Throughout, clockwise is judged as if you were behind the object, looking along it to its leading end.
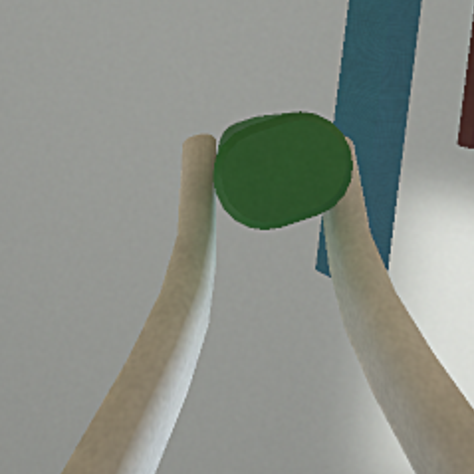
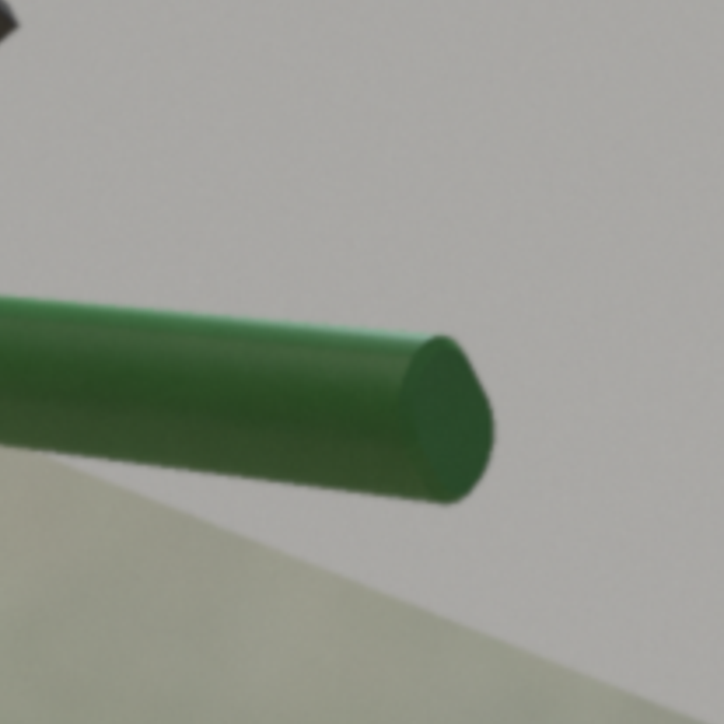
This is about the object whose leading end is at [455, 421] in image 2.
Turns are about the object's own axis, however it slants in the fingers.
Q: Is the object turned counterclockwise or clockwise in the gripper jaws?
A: counterclockwise
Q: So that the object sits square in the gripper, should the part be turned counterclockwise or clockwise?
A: clockwise
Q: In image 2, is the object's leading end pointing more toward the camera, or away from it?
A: toward
